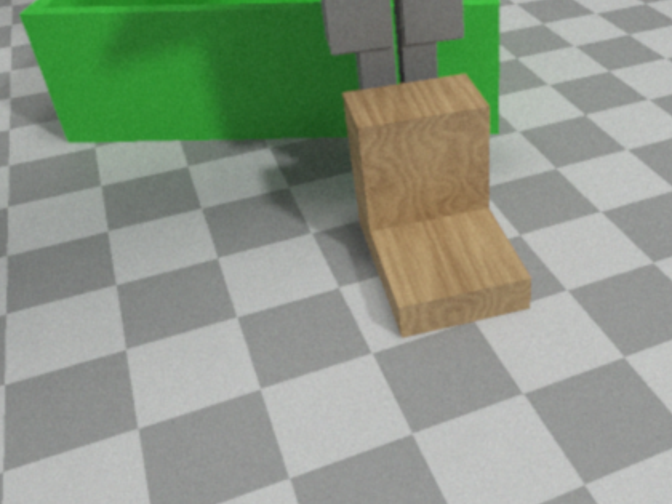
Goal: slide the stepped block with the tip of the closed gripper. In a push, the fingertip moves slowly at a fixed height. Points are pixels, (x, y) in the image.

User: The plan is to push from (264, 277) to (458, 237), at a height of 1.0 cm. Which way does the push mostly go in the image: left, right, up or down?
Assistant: right

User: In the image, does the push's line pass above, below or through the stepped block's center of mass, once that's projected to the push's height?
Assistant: Below it

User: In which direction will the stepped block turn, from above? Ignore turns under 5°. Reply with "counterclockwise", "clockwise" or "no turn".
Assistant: counterclockwise
